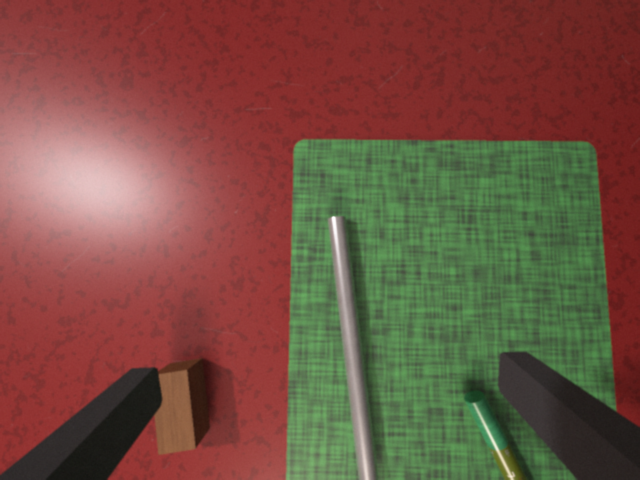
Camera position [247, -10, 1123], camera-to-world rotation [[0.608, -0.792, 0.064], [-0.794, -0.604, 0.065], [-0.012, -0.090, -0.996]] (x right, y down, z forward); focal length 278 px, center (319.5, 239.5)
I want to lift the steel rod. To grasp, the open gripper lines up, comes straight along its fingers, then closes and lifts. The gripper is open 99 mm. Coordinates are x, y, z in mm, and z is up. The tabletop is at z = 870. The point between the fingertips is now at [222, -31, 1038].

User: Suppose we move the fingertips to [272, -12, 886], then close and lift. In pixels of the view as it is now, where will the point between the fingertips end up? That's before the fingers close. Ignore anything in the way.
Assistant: [343, 243]

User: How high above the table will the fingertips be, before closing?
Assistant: 16 mm

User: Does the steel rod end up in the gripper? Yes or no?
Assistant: No
